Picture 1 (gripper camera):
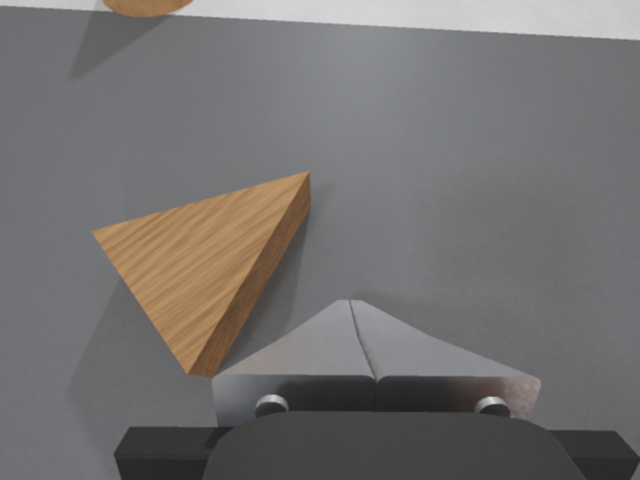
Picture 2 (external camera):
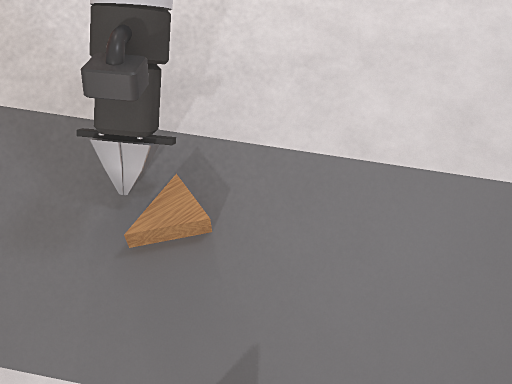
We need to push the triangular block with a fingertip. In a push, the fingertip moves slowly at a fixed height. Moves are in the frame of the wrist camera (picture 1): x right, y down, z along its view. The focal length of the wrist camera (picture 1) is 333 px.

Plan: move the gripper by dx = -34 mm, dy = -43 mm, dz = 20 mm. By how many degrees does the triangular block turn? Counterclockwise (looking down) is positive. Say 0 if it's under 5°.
24
